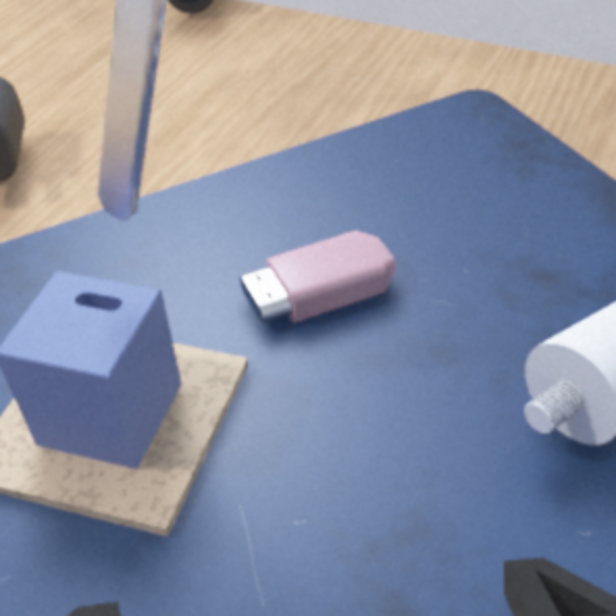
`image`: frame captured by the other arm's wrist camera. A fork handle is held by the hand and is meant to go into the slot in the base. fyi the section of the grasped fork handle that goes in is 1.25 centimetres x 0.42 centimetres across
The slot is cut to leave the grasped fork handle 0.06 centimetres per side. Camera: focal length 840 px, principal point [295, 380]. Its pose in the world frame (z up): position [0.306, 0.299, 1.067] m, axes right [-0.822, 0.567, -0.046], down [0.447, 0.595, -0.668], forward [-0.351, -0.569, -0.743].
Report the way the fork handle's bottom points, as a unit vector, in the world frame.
[0.27, -0.13, -0.96]
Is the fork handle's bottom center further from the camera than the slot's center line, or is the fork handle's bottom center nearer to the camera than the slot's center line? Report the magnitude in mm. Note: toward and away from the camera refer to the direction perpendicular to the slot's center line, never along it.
further, 8.5 mm
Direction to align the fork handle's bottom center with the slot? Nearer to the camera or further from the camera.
nearer
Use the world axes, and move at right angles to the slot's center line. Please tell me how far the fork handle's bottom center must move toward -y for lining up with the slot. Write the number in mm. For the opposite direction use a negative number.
-5.2
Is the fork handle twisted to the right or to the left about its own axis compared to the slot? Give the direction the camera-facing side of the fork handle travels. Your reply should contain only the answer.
left
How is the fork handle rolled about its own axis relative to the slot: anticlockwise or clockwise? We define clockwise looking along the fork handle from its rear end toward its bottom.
clockwise
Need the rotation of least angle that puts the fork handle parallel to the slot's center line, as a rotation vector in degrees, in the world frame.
[7, 15, 0]
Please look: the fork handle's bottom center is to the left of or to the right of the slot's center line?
right
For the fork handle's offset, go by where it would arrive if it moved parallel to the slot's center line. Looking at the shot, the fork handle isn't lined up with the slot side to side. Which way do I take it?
Left
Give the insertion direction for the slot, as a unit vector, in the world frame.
[0.00, 0.00, -1.00]
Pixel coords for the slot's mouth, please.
[98, 301]
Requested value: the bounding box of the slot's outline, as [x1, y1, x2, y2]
[74, 292, 122, 311]
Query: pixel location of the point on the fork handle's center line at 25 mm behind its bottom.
[125, 129]
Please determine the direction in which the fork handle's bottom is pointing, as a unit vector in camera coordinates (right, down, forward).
[-0.25, 0.68, 0.69]
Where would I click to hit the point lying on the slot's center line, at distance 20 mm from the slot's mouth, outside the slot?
[81, 243]
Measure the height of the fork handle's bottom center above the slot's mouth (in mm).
20.3 mm
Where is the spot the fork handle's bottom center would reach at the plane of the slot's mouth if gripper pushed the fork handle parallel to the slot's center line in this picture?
[130, 273]
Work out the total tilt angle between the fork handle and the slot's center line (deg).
17.1°
